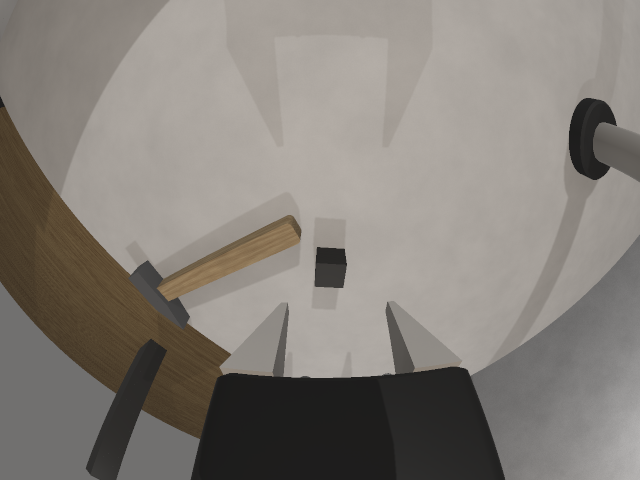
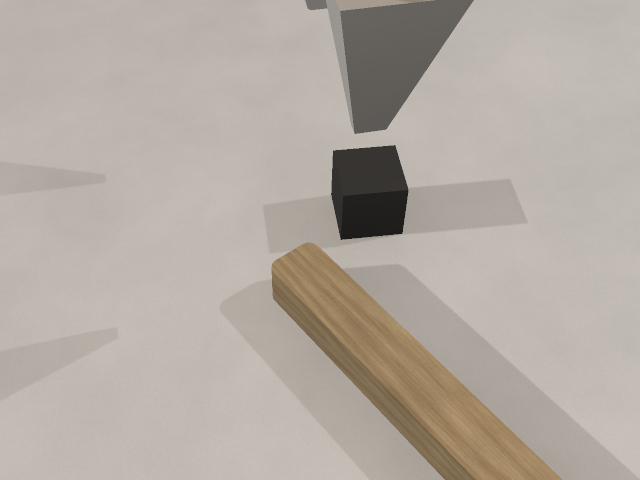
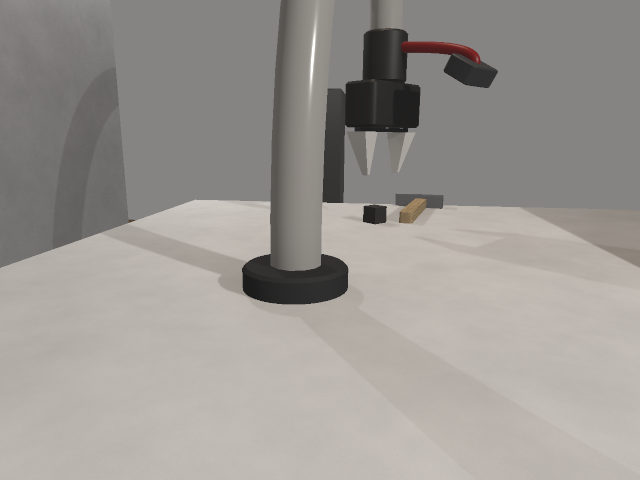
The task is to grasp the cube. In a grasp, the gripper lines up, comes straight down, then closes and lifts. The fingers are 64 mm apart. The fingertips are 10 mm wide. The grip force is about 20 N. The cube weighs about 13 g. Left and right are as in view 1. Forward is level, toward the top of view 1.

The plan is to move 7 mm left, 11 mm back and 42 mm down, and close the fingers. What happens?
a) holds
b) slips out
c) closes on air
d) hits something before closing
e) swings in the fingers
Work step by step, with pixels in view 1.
Open fingertips: (286, 280) and (365, 280)
Their height above the table: 31 mm
Way in: clear.
Between the pads: nothing. They close 7 mm short of it.
Answer: c

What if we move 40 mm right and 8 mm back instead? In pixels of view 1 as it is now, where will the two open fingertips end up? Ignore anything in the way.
(350, 315) and (438, 310)

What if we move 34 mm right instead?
(341, 307) and (433, 303)
